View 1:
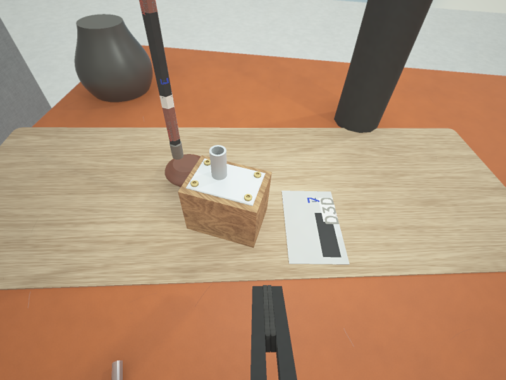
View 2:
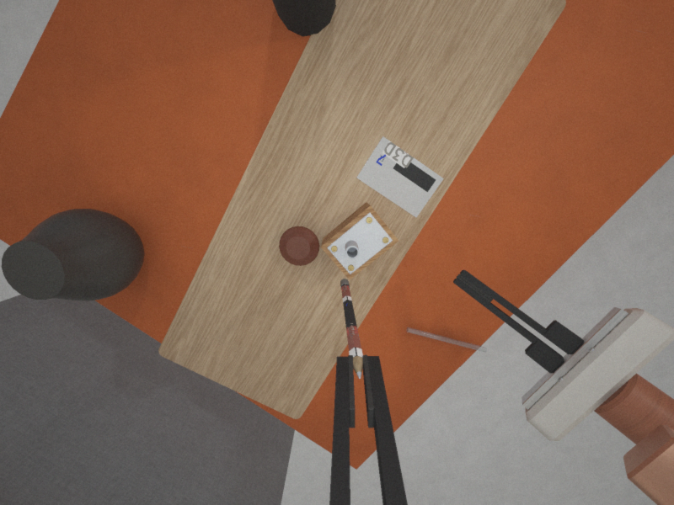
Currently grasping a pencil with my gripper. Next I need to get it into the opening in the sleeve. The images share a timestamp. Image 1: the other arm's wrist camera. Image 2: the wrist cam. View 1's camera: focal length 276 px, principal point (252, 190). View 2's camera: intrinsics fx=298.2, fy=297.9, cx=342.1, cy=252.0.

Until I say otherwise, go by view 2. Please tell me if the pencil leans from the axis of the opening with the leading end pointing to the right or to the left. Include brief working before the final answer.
Leading end at (344, 282)
50 mm back along its center line: (347, 302)
If it were straight, that would be at (345, 302)
The difference has a component of 2.7 px to the right
At about 1.24 px/mm, that's 2.7 / 1.24 = 2.2 mm
Its rear end leans asin(2.2 / 50) = 3° that way, so its leading end points to the left
Final answer: Left

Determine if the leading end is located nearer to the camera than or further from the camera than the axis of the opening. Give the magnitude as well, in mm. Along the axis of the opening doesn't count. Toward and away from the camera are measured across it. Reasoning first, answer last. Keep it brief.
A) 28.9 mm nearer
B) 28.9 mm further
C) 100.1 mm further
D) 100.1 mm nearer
View 2: leading end at (344, 282), opening at (352, 252)
View 1: leading end at (178, 156), opening at (217, 150)
Let g be the gap along the axis, d the offset away from view 2's camera, and s the offset to the right in view 2
s ≈ -9.9 mm
In view 2 it looks 27.6 mm out along the axis: 0.23 g + 0.97 d + 0.07 s = 27.6
In view 1 it looks -3.0 mm out along the axis: 0.76 g - 0.33 d - 0.56 s = -3.0
Solving: g = 1.3 mm, d = 28.9 mm
Final answer: B
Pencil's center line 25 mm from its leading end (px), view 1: (172, 130)
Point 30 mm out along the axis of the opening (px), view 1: (215, 117)
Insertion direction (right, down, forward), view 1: [-0.04, 0.66, 0.75]
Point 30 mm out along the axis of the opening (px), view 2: (353, 260)
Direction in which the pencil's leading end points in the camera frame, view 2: [-0.05, -0.23, 0.97]
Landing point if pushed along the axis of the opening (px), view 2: (344, 282)
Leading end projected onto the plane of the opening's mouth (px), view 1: (178, 157)

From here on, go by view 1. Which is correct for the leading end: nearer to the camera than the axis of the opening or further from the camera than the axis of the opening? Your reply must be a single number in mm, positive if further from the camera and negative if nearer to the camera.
-3.4
